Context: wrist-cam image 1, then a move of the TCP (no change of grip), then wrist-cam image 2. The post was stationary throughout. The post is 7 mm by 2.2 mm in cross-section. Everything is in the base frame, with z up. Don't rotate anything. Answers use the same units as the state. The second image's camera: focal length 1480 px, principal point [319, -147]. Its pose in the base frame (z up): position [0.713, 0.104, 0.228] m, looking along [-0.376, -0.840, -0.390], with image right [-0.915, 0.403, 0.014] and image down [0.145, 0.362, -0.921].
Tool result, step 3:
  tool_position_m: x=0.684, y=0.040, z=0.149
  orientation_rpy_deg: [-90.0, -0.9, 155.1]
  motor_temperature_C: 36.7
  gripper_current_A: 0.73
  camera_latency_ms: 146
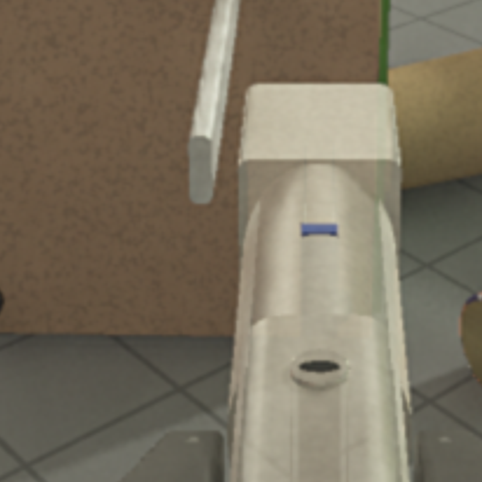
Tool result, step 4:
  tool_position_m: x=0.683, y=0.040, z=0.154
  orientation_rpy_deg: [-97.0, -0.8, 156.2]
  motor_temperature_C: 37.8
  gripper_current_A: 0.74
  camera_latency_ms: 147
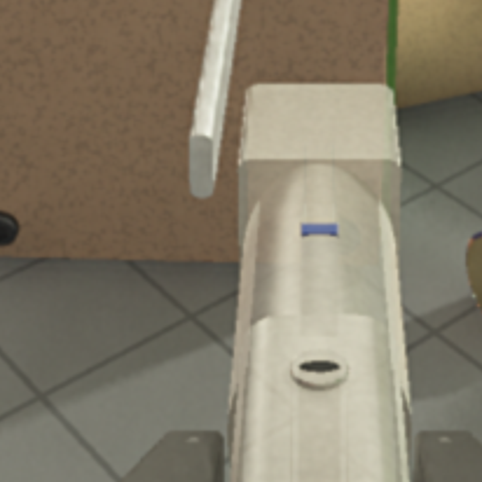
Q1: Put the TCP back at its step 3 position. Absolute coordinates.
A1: x=0.684, y=0.040, z=0.149
